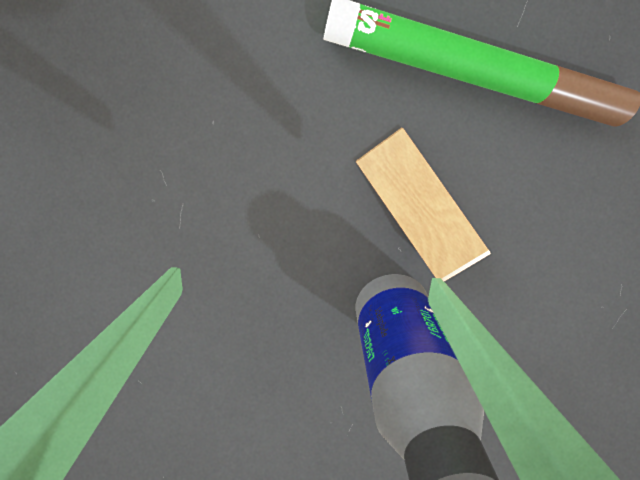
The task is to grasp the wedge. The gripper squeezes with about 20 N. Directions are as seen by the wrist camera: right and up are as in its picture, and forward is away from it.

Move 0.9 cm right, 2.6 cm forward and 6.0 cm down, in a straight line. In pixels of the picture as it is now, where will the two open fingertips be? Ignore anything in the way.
(228, 423) and (431, 428)

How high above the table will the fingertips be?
7.8 cm

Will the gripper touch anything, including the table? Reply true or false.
true

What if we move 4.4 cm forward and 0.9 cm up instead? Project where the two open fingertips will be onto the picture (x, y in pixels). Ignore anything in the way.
(219, 247) and (400, 255)

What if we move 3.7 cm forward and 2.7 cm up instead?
(214, 205) and (403, 214)

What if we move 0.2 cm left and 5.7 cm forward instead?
(223, 266) and (391, 273)

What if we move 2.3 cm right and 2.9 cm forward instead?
(264, 271) and (463, 279)

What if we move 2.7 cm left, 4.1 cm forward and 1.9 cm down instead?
(156, 312) and (341, 319)

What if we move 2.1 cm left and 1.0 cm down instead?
(117, 309) and (367, 318)
